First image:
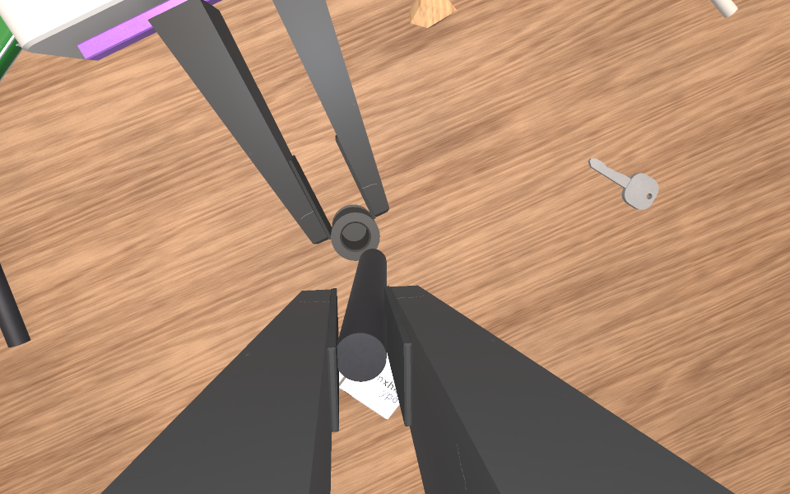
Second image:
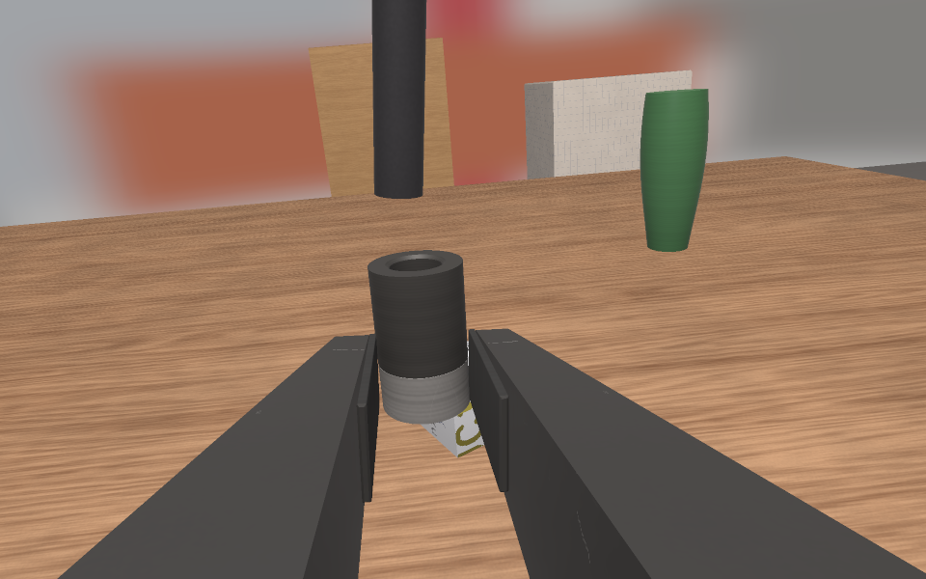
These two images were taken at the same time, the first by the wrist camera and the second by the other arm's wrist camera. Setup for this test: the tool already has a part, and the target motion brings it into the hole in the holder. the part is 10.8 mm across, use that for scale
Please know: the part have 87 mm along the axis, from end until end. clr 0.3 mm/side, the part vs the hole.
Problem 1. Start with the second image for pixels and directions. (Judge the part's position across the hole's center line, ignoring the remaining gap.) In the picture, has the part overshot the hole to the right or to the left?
It has overshot to the left.
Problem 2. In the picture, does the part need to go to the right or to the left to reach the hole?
It needs to go to the right.
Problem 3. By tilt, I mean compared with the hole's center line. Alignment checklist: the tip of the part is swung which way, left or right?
left
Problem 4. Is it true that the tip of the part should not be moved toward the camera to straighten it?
No
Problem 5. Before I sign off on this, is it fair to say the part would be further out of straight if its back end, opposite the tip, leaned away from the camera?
No
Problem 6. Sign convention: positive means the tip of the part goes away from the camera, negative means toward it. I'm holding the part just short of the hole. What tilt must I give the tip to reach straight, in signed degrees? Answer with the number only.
-2
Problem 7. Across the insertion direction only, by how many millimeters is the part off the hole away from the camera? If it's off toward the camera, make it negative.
+10 mm
